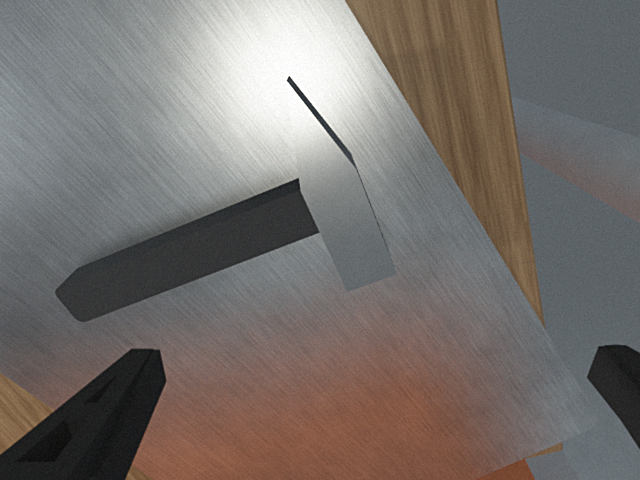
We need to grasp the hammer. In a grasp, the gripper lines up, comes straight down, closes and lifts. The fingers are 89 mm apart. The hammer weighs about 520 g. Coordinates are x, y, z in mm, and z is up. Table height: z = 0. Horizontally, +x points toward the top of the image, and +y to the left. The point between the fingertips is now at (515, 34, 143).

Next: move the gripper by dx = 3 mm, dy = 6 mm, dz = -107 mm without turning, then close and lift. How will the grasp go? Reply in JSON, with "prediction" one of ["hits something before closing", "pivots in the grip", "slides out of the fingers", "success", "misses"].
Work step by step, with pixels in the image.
Open fingertips: (226, 182) and (432, 181)
Their height above the table: 36 mm
Way in: clear.
Between the pads: nothing. They close 9 mm short of it.
Answer: {"prediction": "misses"}

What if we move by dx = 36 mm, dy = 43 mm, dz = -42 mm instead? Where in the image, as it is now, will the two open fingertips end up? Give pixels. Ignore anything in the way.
(24, 142) and (371, 141)

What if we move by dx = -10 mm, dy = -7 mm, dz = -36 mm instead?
(231, 303) and (531, 301)

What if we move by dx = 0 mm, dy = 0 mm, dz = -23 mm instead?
(193, 301) and (539, 299)
